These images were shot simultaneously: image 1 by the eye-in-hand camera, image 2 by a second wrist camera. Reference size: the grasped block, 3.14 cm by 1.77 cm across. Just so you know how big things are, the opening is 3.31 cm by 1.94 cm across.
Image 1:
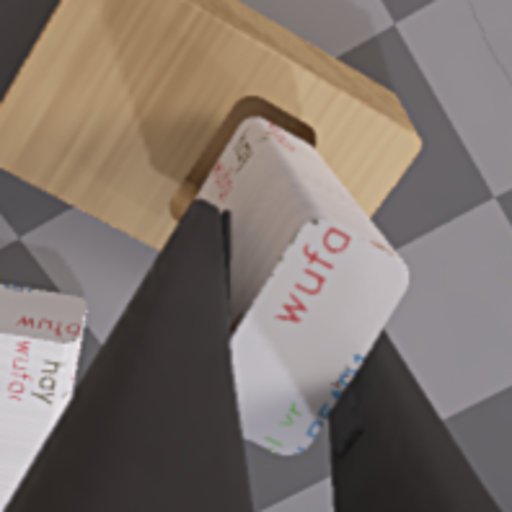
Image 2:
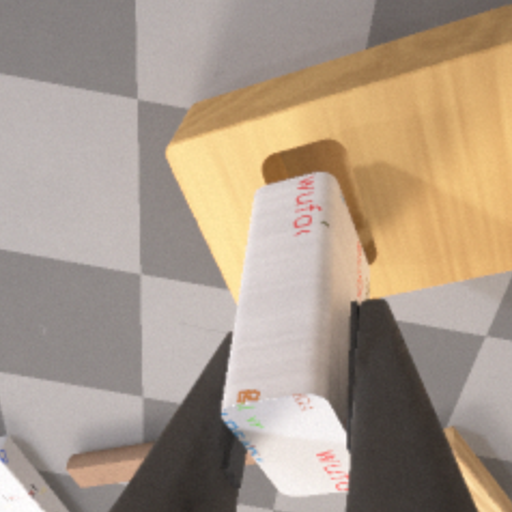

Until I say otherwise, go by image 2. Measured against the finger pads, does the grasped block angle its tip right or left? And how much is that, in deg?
right, 3°

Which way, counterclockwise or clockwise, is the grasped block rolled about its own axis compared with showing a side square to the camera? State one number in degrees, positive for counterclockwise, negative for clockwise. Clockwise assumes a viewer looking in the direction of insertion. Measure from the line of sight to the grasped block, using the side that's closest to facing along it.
21

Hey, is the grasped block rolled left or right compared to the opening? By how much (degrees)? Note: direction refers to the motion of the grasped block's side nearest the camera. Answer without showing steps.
0°

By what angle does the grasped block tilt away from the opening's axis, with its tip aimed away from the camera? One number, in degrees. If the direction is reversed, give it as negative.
-10

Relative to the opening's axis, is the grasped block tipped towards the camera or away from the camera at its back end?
away

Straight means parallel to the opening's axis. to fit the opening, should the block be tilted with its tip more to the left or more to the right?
right

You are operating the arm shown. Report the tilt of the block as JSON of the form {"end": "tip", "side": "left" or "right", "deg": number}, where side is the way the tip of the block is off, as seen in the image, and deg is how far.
{"end": "tip", "side": "left", "deg": 4}

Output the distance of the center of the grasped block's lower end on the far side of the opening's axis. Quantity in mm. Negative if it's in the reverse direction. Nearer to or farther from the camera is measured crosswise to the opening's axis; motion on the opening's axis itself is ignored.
0

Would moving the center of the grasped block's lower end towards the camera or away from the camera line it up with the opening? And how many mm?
0 mm
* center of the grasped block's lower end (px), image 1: (245,200)
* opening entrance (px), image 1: (242,174)
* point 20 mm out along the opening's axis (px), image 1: (245,224)
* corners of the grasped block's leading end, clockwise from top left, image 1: (248,110), (324,153), (242,287), (165,248)
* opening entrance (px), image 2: (321,214)
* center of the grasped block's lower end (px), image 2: (315,236)
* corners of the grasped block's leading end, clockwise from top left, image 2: (248,189), (332,168), (373,278), (300,293)
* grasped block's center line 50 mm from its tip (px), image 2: (302,436)
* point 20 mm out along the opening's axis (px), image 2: (313,263)
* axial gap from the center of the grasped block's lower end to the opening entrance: 10 mm
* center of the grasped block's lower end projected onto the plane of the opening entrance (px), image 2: (318,213)
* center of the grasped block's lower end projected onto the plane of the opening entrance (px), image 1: (243,176)

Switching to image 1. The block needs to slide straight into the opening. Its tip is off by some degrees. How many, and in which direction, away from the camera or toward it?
8 degrees, away from the camera.

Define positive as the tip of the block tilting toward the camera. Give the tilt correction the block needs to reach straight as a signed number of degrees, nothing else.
8

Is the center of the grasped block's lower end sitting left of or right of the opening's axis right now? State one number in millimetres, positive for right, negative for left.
0
